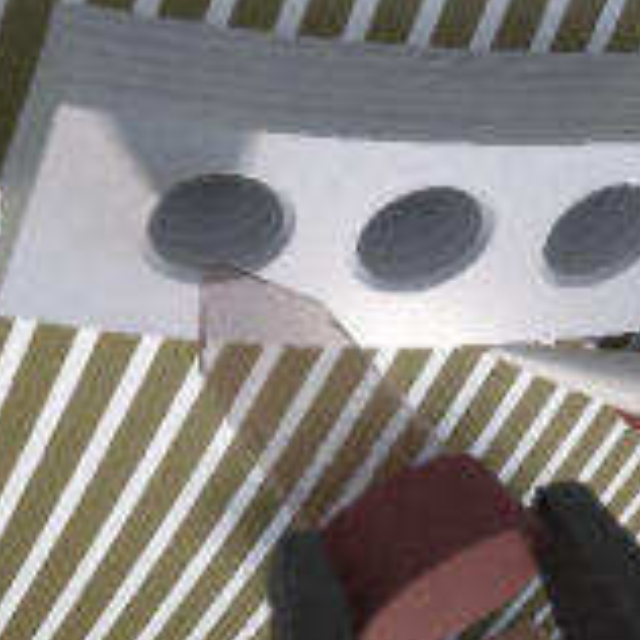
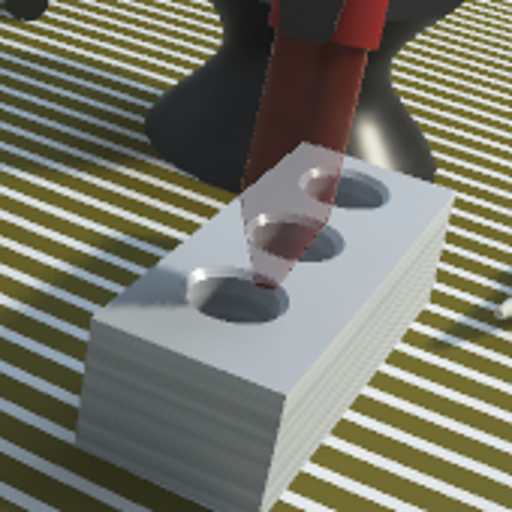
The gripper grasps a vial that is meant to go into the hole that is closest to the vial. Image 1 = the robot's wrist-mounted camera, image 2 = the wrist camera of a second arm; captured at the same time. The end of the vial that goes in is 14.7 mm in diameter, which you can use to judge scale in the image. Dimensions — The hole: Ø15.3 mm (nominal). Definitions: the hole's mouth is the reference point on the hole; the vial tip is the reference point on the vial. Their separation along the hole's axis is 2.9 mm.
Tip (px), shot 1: (215, 274)
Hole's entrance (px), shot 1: (217, 230)
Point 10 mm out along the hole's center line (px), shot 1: (229, 285)
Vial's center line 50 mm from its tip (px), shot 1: (455, 586)
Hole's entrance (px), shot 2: (235, 294)
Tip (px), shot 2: (265, 286)
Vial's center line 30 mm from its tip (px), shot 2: (308, 102)
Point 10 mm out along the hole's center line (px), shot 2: (245, 239)
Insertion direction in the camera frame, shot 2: [-0.08, 0.90, 0.43]
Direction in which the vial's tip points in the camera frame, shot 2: [-0.19, 0.97, 0.18]
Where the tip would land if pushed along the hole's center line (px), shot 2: (262, 301)
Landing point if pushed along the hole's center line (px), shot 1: (211, 259)
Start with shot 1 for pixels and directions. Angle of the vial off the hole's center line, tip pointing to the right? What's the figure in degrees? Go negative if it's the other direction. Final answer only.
-15.5
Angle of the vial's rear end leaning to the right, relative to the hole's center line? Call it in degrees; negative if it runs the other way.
15.5
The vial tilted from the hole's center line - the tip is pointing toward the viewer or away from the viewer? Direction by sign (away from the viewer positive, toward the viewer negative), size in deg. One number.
-4.5
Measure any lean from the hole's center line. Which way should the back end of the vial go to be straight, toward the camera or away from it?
Toward the camera, by 4.5°.
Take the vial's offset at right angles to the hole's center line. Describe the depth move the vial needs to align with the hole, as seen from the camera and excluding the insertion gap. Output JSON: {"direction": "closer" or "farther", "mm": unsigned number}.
{"direction": "closer", "mm": 4.4}
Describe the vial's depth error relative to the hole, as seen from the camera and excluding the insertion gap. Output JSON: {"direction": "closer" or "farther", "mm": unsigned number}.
{"direction": "farther", "mm": 4.4}
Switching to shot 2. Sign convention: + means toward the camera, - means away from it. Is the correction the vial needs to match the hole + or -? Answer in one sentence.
The correction is -.
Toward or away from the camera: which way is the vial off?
Toward the camera
